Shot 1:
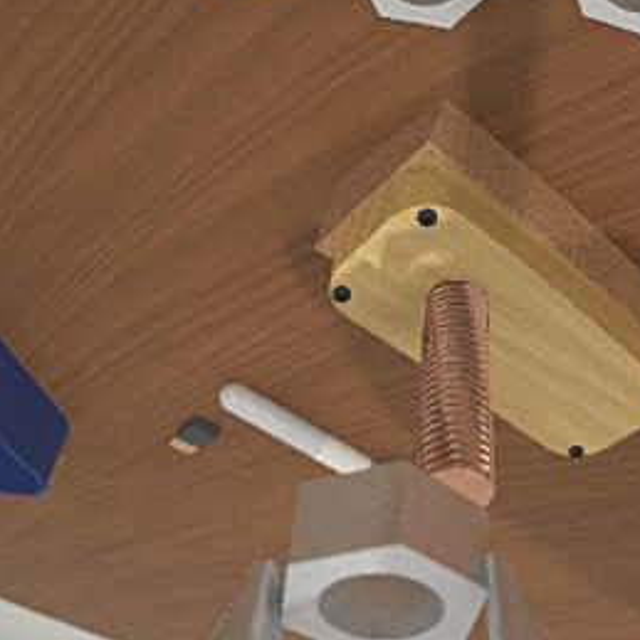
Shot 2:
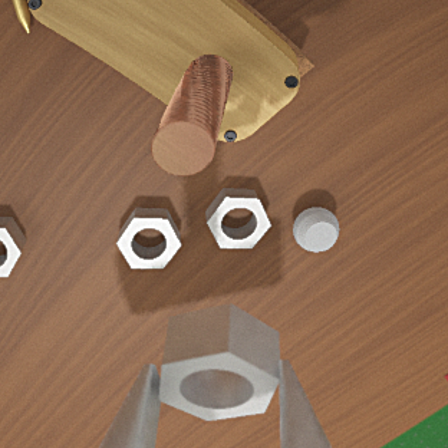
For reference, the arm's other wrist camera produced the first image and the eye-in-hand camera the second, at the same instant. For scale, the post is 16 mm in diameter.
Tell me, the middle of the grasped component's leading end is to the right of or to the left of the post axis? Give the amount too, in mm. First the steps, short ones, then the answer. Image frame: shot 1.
Leading end at (385, 526), post at (455, 494)
Gap along the axis ≈ 32.1 mm
Pushed straight on, it lands at (395, 368)
Its miss has a component of 62.6 px to the left
Scale that way ≈ 5.57 px/mm
Offset = 62.6 / 5.57 = 11.2 mm
Answer: 11.2 mm left
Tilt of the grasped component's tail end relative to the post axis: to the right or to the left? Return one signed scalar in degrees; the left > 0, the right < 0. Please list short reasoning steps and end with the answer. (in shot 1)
Leading end at (385, 526)
10 mm back along its center line: (382, 586)
If it were straight, that would be at (383, 587)
The difference has a component of 0.8 px to the left
At about 7.43 px/mm, that's 0.8 / 7.43 = 0.1 mm
Its tail end leans asin(0.1 / 10) = 1° that way, so its leading end points to the right
Answer: 1
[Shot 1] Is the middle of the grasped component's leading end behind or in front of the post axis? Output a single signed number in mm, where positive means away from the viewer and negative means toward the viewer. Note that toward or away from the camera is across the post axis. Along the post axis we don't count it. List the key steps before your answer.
Shot 1: leading end at (385, 526), post at (455, 494)
Shot 2: leading end at (219, 342), post at (181, 150)
Let g be the gap along the axis, d the offset away from shot 1's camera, and s the offset to the right in shot 1
s ≈ -11.2 mm
In shot 1 it looks 4.5 mm out along the axis: 0.79 g + 0.61 d + 0.03 s = 4.5
In shot 2 it looks 40.6 mm out along the axis: 0.48 g - 0.83 d + 0.28 s = 40.6
Solving: g = 32.4 mm, d = -34.0 mm
Answer: -34.0
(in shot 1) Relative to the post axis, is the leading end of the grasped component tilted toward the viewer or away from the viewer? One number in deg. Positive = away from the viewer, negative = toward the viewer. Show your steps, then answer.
Leading end at (385, 526)
10 mm back along its center line: (382, 586)
If it were straight, that would be at (383, 587)
The difference has a component of 1.5 px toward the viewer
At about 3.83 px/mm, that's 1.5 / 3.83 = 0.4 mm
Its tail end leans asin(0.4 / 10) = 2° that way, so its leading end points away from the viewer
Answer: 2
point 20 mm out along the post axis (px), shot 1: (455, 580)
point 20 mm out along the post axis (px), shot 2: (167, 193)
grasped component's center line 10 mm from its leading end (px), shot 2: (217, 377)
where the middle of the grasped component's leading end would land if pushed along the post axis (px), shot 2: (227, 256)
